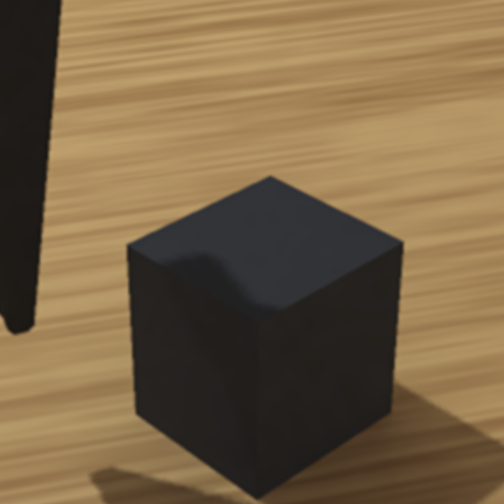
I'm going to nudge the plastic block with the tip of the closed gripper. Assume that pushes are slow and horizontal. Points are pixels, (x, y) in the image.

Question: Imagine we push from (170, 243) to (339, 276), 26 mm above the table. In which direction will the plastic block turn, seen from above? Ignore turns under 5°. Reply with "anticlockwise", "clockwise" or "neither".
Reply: clockwise
